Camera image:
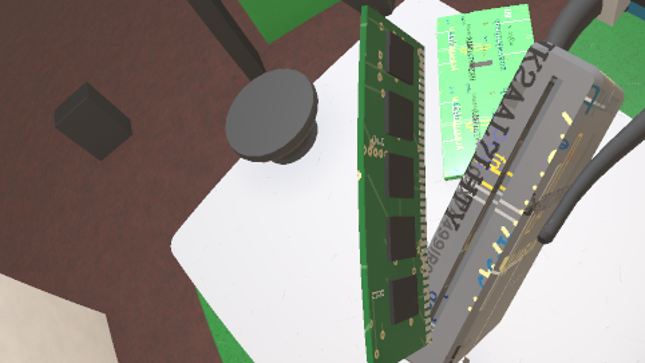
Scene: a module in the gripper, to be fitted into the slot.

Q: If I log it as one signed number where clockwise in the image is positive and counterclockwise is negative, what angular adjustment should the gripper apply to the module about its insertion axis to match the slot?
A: 32°
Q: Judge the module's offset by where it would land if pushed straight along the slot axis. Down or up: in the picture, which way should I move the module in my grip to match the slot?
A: down
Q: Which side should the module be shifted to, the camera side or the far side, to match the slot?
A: The camera side, 12.5 mm.
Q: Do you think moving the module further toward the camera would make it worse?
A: No
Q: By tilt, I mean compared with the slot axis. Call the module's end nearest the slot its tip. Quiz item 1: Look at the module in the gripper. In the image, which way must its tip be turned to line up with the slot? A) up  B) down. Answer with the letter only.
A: A
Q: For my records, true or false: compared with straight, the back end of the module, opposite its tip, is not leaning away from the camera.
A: True
